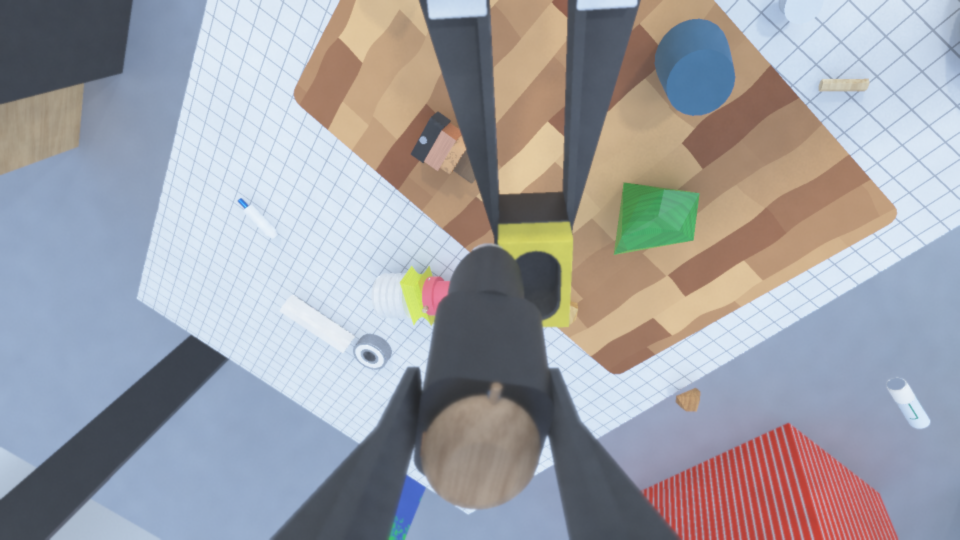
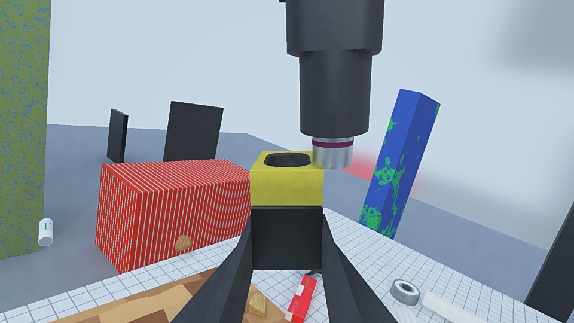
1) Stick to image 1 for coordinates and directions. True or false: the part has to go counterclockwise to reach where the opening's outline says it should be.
True.

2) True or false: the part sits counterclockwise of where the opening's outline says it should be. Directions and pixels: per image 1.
False.

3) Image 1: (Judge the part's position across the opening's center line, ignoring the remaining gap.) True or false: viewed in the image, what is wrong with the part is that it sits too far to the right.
False

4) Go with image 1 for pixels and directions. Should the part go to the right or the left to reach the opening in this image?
The right

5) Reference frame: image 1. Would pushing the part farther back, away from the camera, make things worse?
No

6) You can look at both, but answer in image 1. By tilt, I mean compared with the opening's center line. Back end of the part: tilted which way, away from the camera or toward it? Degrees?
Toward the camera, 4°

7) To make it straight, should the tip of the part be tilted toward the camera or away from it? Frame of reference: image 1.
The tip should be tilted 4° toward the camera.

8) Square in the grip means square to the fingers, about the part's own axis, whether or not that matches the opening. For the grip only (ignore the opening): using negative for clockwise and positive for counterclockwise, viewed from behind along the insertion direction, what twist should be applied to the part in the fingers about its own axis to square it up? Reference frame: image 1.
9°

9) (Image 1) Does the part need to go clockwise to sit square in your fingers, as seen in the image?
No

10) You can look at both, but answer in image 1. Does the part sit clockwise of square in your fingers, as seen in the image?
Yes
